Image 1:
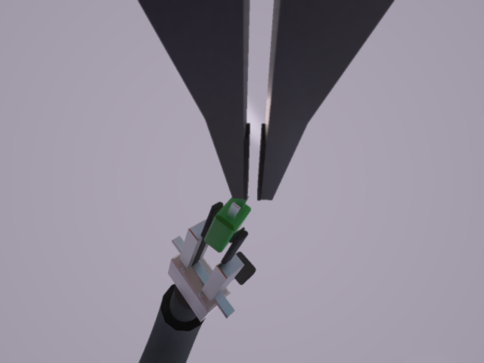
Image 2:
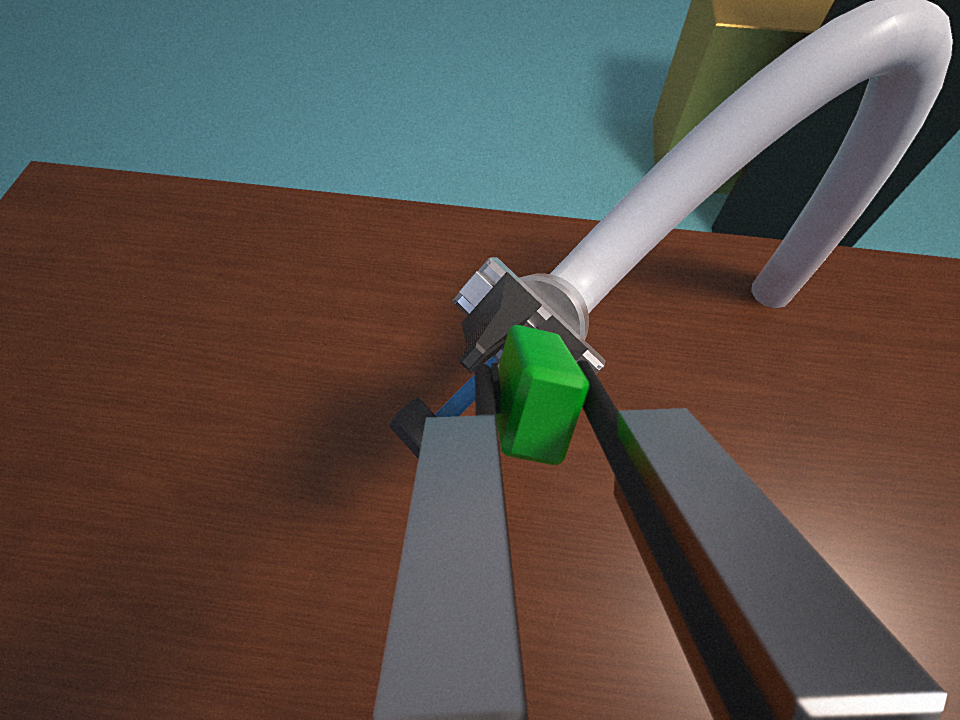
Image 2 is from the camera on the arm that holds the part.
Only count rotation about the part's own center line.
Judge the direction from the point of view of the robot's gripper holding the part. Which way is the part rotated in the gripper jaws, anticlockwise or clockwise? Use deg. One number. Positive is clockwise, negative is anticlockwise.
16

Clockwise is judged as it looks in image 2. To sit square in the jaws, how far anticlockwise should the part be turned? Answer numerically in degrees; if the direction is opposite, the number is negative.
16

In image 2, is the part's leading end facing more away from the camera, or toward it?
Away

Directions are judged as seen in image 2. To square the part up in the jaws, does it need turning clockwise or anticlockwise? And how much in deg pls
16 deg anticlockwise
